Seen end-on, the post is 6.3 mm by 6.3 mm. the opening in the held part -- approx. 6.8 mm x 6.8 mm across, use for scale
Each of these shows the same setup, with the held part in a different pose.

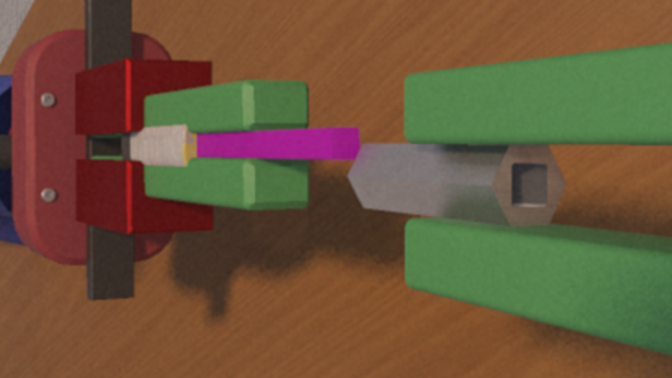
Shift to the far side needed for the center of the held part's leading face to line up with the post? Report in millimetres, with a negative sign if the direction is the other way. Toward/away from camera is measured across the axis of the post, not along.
-4.7

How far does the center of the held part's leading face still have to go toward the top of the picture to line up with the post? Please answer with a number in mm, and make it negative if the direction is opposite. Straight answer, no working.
6.2

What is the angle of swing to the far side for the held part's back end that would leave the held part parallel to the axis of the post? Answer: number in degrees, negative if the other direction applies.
2

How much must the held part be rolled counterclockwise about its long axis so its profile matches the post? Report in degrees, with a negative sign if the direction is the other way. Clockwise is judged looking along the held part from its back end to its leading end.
0
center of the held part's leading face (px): [378, 175]
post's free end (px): [346, 143]

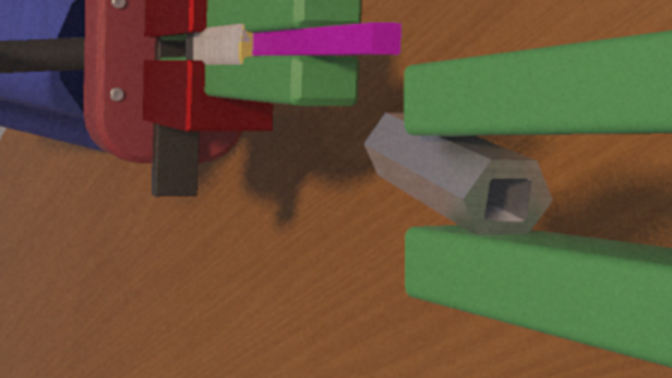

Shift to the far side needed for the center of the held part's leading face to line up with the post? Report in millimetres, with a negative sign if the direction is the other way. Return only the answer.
0.0

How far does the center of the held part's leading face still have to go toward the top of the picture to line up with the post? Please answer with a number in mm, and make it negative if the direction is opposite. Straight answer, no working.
20.8

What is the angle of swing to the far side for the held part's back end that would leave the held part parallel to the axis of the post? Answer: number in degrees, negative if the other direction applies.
7

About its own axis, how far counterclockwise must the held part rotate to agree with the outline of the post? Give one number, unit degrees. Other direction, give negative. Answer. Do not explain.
0
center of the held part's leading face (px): [398, 144]
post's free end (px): [386, 38]

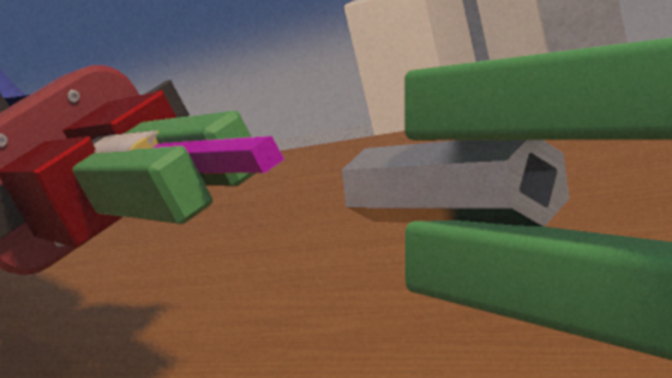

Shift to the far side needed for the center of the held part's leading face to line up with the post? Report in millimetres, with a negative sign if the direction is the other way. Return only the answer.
-5.7

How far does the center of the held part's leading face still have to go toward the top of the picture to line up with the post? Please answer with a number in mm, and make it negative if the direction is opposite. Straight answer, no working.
6.5

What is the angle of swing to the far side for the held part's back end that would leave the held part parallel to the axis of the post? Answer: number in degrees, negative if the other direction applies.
-4

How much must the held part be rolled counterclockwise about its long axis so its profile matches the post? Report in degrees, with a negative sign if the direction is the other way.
-34
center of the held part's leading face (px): [368, 185]
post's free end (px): [267, 154]
